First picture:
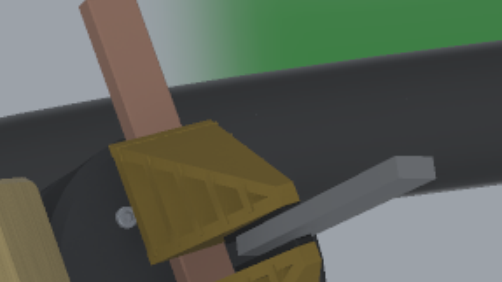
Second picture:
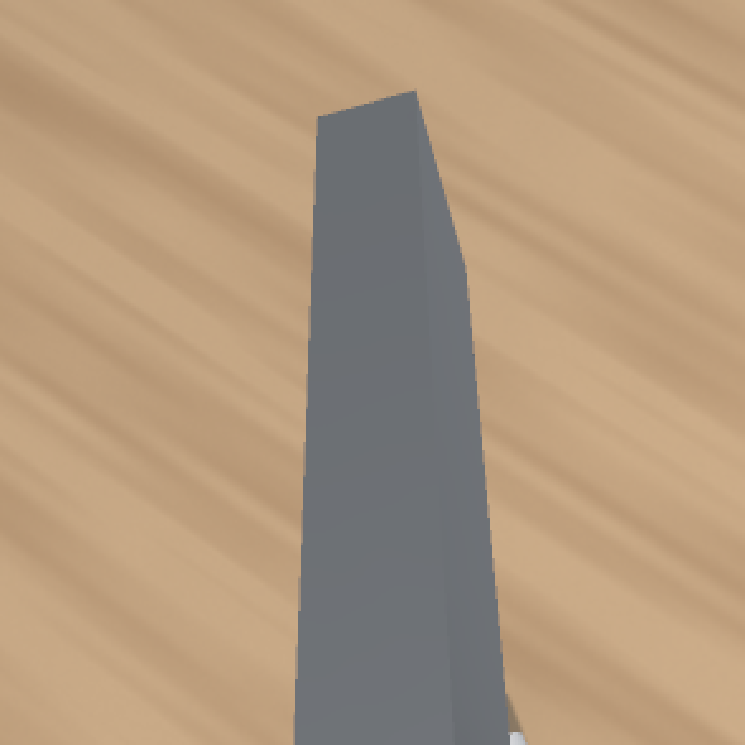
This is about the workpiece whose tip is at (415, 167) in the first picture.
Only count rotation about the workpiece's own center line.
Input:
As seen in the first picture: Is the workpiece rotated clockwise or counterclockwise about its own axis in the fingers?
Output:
clockwise
